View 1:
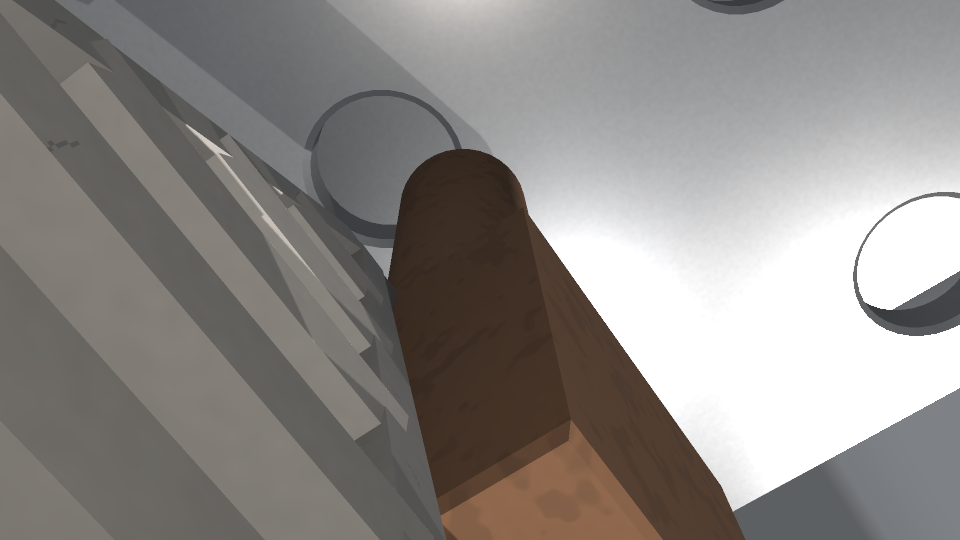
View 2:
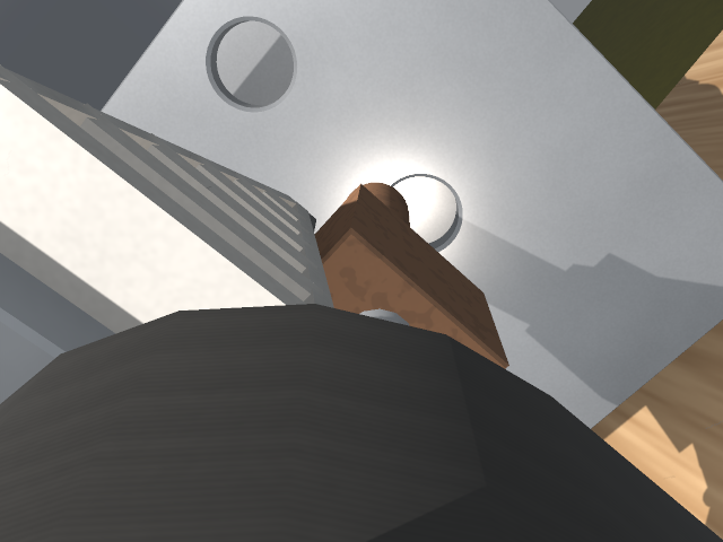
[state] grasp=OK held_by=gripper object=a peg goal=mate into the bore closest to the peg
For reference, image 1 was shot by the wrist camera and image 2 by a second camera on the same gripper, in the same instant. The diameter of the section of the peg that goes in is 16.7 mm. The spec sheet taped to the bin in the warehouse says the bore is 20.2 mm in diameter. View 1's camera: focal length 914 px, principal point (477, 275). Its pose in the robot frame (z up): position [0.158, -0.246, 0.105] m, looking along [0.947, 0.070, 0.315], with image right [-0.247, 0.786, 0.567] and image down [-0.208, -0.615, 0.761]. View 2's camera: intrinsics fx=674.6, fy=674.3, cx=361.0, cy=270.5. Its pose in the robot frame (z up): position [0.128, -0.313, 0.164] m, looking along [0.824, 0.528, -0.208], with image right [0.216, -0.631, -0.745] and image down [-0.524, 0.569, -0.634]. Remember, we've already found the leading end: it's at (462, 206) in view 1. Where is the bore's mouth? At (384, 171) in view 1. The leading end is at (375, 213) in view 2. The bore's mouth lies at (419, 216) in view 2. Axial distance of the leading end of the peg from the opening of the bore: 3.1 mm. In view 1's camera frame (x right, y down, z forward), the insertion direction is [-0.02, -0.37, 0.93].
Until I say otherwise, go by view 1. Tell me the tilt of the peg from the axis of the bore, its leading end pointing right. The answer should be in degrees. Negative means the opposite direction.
-1

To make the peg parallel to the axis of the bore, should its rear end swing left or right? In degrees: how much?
1° left

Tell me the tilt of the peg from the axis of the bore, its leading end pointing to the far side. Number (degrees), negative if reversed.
-1

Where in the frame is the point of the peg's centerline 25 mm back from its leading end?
(465, 279)

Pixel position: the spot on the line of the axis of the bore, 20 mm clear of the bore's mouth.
(370, 217)

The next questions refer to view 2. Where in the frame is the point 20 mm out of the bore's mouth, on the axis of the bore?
(424, 239)

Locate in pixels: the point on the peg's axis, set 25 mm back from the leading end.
(372, 241)

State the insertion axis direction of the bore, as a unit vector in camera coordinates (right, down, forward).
[0.03, -0.34, 0.94]

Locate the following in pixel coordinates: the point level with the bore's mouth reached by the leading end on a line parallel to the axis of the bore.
(375, 210)

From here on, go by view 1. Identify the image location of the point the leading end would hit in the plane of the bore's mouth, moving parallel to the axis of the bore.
(462, 199)

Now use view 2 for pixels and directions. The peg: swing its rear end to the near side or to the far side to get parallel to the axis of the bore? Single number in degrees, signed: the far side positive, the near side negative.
1

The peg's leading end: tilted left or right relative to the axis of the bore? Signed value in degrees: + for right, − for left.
1
